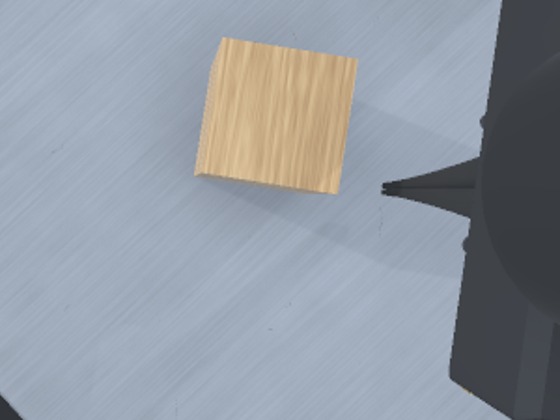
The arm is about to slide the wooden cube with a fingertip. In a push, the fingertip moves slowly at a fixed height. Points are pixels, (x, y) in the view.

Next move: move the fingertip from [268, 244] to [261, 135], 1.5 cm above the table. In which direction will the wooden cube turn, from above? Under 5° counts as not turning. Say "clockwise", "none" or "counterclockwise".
none
